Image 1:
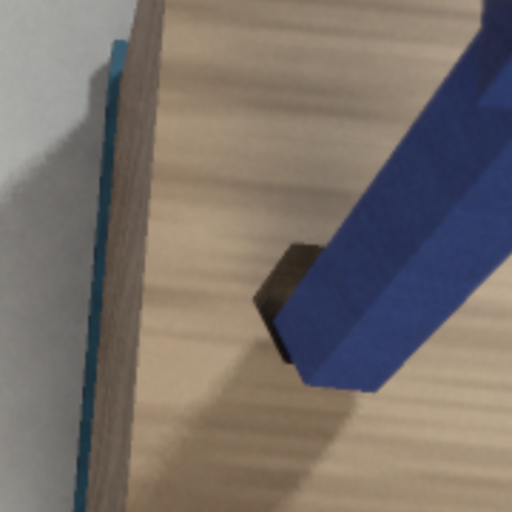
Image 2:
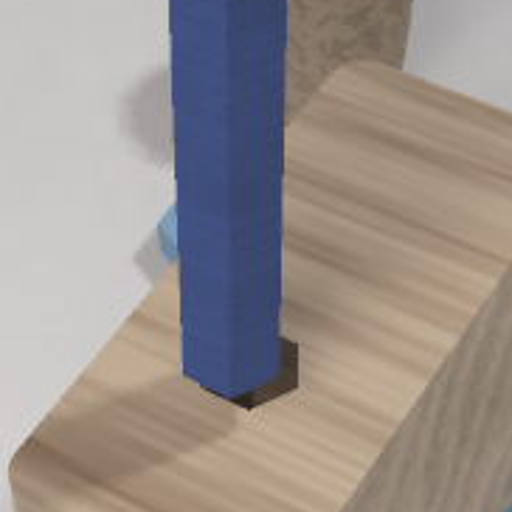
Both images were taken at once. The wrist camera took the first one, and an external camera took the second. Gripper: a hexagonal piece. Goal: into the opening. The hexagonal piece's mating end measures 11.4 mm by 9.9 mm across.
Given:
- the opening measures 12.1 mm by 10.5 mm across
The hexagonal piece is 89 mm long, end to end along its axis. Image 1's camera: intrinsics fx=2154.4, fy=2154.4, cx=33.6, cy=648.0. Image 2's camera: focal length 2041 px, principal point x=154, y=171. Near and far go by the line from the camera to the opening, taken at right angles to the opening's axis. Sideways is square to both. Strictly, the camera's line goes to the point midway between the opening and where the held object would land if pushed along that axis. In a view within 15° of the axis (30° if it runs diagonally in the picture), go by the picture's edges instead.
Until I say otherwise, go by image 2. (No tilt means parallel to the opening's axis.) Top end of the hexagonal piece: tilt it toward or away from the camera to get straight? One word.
away
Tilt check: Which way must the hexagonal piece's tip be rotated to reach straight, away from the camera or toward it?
The tip must be rotated 3° toward the camera.
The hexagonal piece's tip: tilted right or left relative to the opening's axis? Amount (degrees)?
Left, 1°
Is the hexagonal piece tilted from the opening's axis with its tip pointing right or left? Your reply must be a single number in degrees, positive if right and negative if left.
-1
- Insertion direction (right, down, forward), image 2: [0.05, 0.70, 0.71]
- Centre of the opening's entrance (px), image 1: x=324, y=306
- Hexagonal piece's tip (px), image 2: x=231, y=355
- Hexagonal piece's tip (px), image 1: x=342, y=330
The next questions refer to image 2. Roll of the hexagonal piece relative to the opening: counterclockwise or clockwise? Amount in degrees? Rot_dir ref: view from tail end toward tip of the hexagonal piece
0°
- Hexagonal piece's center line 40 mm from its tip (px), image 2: x=229, y=88
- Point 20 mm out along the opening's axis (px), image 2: x=245, y=239
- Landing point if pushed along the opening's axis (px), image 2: x=233, y=394
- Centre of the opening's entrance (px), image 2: x=249, y=365
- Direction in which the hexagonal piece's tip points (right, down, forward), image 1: [-0.10, 0.14, 0.98]
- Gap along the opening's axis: 6.4 mm
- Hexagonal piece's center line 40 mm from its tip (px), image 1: x=499, y=141
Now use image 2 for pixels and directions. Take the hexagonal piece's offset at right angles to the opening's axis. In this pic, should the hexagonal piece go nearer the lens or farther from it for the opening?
Farther
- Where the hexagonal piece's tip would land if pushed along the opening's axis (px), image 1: x=327, y=355
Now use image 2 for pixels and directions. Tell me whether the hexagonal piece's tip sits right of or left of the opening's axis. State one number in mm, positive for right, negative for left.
-1.9
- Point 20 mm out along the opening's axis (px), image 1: x=374, y=214
